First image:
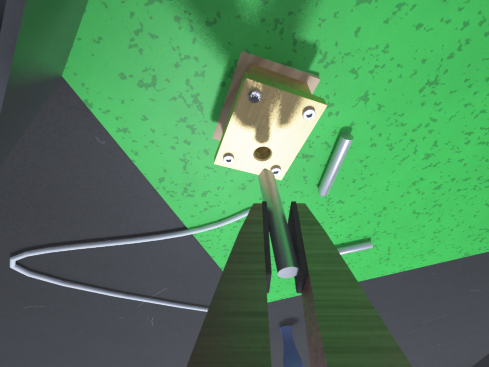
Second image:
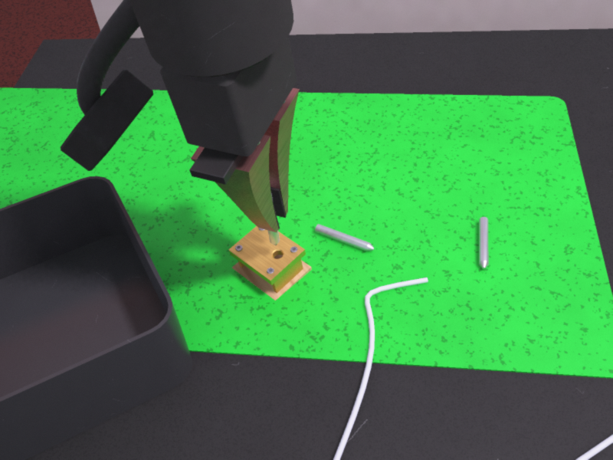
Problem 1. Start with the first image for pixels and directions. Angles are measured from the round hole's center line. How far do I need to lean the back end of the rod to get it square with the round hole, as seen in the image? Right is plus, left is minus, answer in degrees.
-4°
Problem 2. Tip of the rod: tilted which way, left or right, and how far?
4° to the left
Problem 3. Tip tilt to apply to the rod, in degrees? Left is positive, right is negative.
-4°
